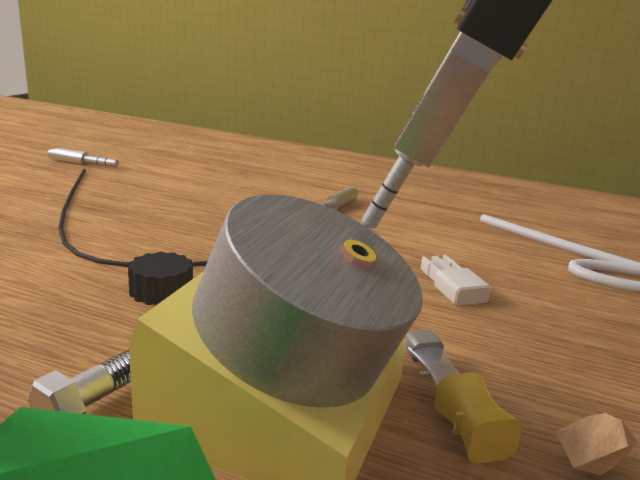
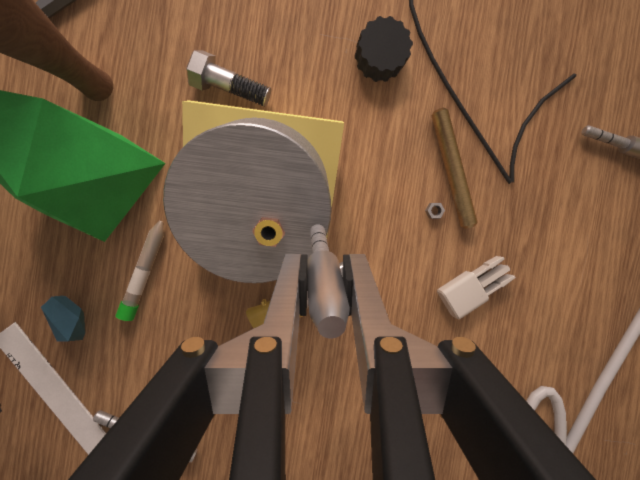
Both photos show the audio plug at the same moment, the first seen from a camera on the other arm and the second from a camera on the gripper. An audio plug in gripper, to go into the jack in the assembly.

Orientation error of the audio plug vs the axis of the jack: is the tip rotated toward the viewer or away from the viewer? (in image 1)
toward
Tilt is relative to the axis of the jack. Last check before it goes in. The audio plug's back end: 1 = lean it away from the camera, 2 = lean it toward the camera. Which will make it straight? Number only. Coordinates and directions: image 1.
2
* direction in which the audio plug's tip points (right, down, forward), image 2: [-0.07, -0.43, 0.90]
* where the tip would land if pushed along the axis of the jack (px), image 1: [367, 225]
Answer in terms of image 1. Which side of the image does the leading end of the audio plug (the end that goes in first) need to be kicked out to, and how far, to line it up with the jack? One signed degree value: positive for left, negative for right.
-3°
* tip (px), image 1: [367, 225]
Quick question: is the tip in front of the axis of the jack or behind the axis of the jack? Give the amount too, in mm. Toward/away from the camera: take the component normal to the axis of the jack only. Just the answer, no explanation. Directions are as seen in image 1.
behind, 21.1 mm
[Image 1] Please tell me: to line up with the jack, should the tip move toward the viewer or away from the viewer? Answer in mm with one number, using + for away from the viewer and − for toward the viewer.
-21.1
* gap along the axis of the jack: 0.3 mm
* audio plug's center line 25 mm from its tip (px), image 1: [401, 169]
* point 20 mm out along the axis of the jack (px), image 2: [262, 252]
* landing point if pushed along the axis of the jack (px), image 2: [317, 230]
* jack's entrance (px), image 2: [268, 233]
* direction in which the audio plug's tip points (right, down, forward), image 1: [-0.45, 0.79, 0.41]
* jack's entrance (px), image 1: [360, 250]
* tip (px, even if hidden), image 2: [317, 230]
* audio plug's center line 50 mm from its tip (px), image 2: [327, 297]
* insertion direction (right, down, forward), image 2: [-0.02, -0.39, 0.92]
